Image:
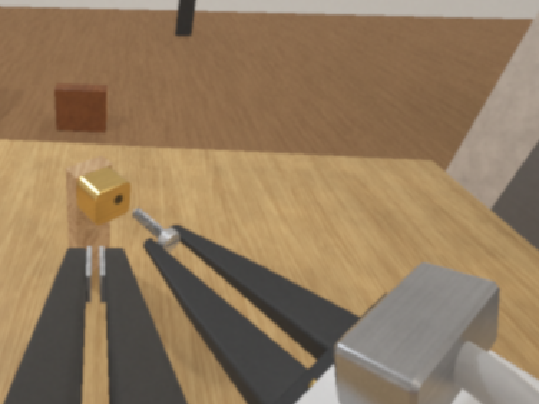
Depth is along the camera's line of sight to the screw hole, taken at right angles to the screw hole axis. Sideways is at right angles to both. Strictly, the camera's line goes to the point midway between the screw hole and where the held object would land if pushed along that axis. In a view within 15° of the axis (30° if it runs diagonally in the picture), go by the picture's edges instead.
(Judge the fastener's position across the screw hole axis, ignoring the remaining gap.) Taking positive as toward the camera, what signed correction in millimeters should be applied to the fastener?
+2.6 mm

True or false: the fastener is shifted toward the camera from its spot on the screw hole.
False
